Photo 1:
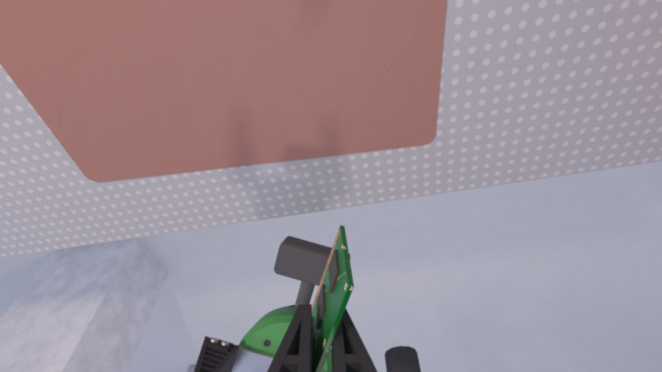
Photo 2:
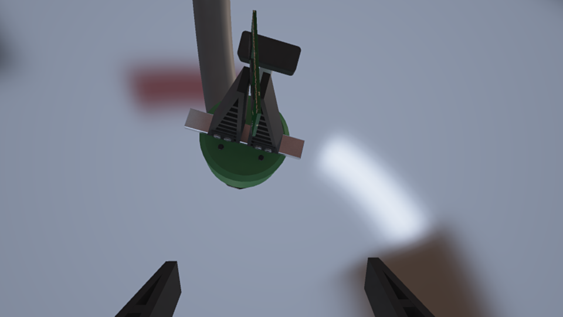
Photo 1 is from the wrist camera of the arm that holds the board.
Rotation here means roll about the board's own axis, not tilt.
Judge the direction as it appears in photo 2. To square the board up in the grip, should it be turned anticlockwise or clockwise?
clockwise
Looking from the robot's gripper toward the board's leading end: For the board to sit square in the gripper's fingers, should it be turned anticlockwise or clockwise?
anticlockwise
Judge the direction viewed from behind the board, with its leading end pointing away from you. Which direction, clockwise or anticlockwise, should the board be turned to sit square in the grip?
anticlockwise
